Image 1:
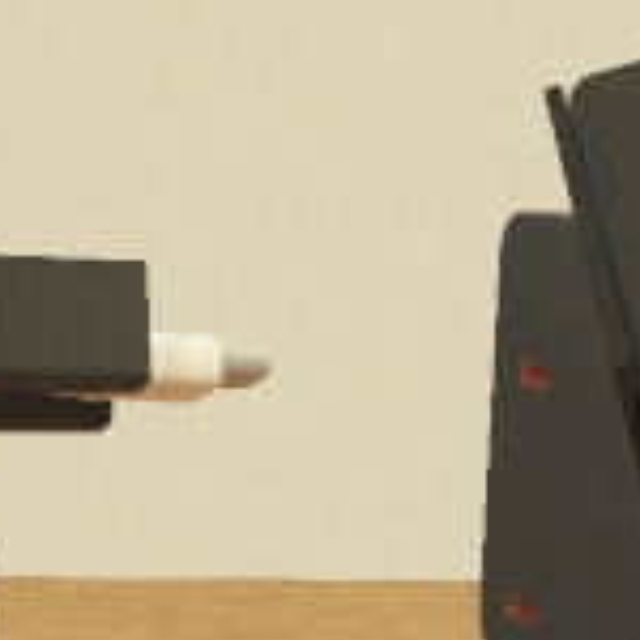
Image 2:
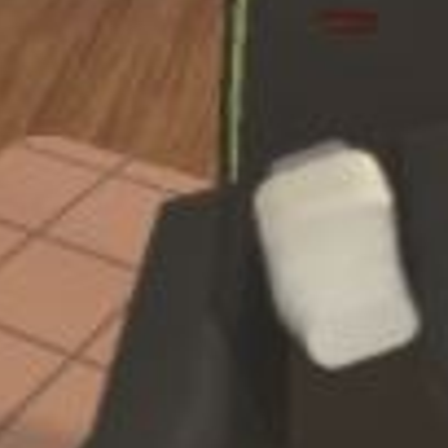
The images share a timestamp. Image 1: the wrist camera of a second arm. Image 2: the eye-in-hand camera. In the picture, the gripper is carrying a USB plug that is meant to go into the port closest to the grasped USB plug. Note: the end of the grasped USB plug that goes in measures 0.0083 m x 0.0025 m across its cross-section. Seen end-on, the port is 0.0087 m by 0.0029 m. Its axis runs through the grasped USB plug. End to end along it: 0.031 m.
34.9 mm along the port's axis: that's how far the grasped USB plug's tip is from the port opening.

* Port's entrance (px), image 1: [534, 375]
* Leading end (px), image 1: [257, 374]
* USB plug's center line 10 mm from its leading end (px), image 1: [183, 369]
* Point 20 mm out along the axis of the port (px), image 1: [389, 375]
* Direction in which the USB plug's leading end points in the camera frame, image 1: [0.90, 0.07, 0.43]
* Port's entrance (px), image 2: [348, 23]
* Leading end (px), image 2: [308, 159]
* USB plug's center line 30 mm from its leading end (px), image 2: [359, 322]
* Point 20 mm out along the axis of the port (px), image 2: [364, 91]
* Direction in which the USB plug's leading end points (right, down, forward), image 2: [-0.18, -0.47, 0.86]
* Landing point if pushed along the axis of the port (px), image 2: [292, 27]
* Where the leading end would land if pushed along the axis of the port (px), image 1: [510, 374]
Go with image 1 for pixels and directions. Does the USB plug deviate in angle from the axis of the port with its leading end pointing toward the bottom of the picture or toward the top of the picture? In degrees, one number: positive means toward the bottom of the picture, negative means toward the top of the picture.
3
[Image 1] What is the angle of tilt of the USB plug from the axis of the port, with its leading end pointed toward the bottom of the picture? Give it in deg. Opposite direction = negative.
3
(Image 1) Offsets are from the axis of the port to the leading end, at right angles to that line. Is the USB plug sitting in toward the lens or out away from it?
out
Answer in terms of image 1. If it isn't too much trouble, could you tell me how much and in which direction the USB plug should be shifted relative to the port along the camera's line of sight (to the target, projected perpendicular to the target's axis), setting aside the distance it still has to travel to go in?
7 mm toward the camera
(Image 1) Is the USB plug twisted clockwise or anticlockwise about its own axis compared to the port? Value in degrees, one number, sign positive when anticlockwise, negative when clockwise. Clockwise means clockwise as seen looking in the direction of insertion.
22
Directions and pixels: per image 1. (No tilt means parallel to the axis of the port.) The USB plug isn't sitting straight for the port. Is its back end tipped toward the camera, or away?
Toward
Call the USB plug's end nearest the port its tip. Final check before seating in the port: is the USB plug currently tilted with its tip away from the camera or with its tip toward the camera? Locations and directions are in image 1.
It is tilted with its tip 5° away from the camera.
